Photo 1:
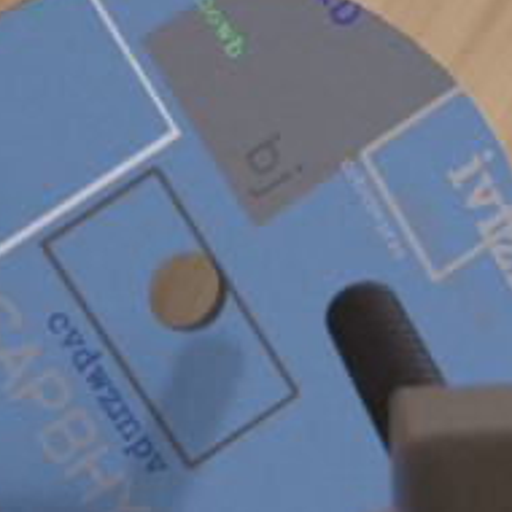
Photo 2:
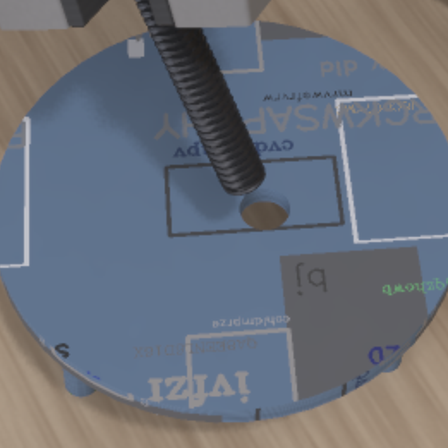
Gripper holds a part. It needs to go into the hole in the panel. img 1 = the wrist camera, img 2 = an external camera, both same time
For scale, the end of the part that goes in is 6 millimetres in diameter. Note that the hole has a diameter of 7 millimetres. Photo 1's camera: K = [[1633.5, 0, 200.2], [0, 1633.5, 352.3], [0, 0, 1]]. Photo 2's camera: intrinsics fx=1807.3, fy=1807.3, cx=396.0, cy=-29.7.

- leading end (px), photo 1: [360, 311]
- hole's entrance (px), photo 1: [187, 292]
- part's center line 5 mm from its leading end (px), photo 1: [380, 348]
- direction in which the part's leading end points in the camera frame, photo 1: [-0.20, -0.56, 0.80]
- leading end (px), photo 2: [244, 180]
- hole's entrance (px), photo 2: [264, 208]
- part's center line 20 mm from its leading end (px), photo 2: [191, 65]
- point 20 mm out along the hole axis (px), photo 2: [267, 121]
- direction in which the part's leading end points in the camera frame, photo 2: [0.27, 0.76, 0.59]
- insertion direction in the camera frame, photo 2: [-0.07, 0.67, 0.74]
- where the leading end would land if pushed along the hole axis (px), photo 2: [243, 261]
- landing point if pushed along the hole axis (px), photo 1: [288, 272]

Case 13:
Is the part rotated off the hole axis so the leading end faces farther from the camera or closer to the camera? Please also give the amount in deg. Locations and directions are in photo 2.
closer, 11 deg

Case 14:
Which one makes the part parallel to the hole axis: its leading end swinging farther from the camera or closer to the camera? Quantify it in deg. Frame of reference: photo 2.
farther, 11 deg

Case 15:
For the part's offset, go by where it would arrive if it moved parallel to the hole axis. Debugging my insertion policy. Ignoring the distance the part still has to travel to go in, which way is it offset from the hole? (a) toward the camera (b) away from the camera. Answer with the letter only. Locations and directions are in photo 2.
a

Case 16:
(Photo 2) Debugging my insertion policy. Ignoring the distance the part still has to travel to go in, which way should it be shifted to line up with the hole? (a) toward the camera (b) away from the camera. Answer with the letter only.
b

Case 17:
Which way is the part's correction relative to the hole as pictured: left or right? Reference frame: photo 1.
Left
